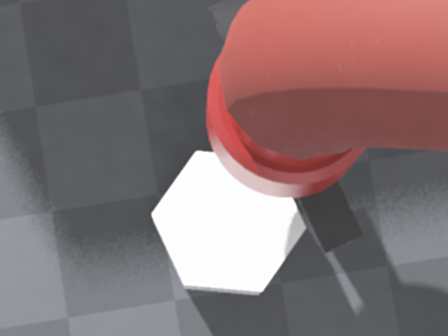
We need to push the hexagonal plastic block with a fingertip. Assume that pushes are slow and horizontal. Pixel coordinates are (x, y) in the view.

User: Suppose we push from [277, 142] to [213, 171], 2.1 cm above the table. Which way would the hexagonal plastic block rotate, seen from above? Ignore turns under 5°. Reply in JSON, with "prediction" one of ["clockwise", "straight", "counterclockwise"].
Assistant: {"prediction": "counterclockwise"}

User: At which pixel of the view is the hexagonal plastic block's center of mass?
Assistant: [227, 225]

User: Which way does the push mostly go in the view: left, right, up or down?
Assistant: left
